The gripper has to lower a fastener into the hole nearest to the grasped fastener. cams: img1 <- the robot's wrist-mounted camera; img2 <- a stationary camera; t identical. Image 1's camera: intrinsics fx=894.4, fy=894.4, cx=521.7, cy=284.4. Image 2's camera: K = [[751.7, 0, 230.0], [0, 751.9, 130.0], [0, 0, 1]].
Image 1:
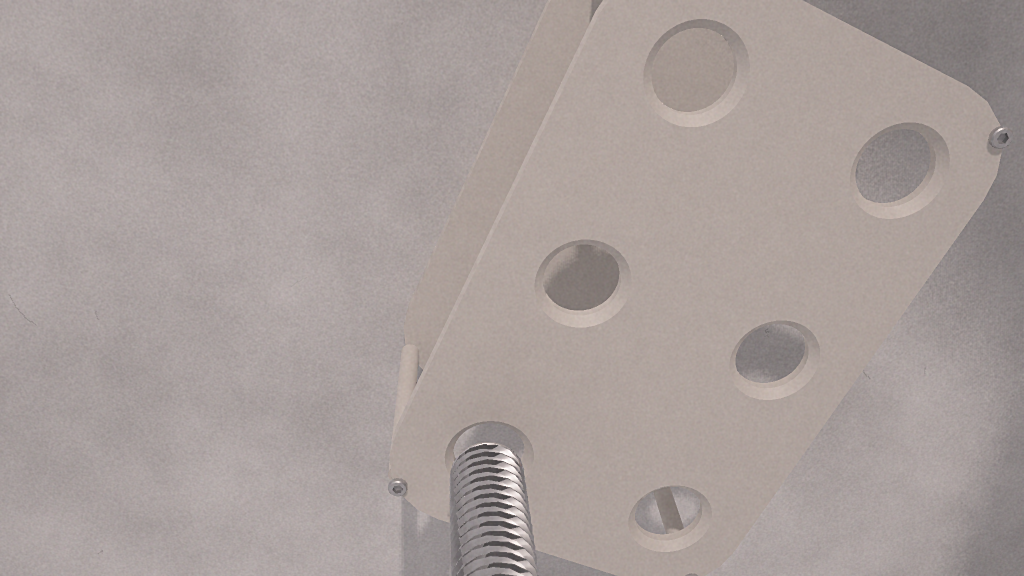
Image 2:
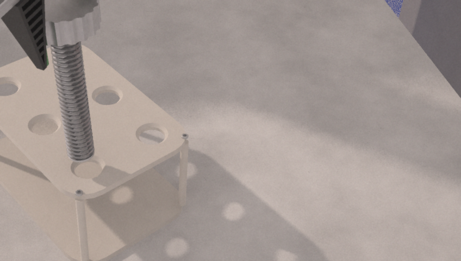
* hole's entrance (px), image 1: [489, 458]
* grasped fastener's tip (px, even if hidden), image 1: [486, 471]
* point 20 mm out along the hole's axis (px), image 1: [492, 517]
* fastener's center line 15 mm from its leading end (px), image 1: [490, 514]
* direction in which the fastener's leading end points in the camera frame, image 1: [-0.08, -0.38, 0.92]
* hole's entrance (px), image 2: [88, 166]
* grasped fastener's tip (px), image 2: [81, 154]
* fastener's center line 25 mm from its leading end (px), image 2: [76, 120]
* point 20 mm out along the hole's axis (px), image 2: [86, 141]
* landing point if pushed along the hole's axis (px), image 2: [82, 165]
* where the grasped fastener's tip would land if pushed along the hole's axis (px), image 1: [485, 445]

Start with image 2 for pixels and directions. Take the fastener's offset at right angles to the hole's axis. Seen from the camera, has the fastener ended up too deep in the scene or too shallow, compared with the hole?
Too deep

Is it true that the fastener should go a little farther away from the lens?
No

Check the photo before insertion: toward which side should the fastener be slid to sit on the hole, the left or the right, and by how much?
The right, 3.4 mm

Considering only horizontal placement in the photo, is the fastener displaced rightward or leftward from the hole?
It's displaced leftward.

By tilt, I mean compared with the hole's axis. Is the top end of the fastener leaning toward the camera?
No

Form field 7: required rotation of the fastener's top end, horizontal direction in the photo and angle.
Right, 2.5°

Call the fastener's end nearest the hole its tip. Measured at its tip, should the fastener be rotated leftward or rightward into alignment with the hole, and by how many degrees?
Leftward, 2.5°
